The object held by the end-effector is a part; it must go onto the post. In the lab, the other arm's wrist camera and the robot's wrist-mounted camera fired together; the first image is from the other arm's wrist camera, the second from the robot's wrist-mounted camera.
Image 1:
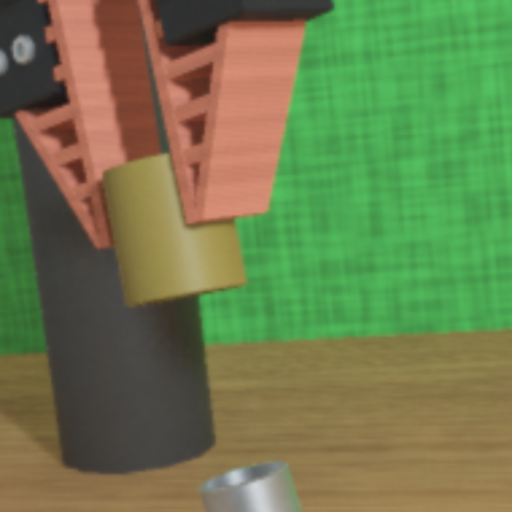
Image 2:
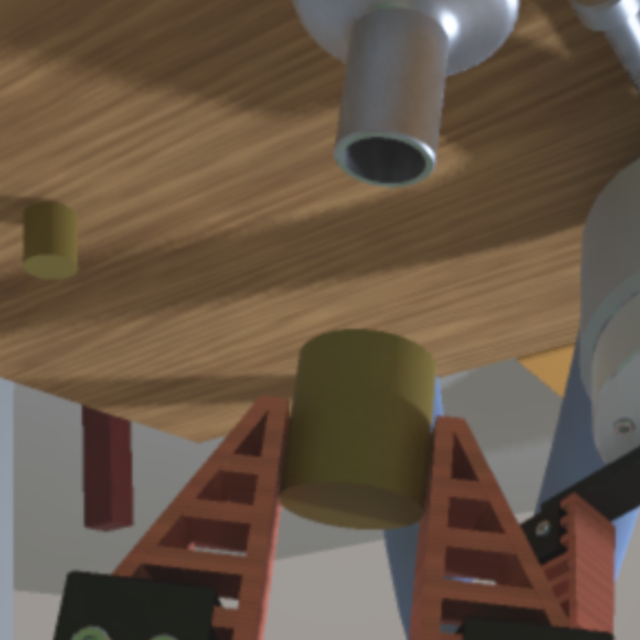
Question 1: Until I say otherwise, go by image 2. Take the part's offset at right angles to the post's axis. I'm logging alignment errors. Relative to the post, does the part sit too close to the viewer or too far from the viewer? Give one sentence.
It sits too far from the viewer.
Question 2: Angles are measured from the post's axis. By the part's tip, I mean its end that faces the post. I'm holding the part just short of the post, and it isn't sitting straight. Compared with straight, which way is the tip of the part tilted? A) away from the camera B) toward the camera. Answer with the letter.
A
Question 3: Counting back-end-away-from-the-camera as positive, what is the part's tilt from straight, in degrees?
-7.3 degrees
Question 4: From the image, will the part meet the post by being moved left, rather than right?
Yes
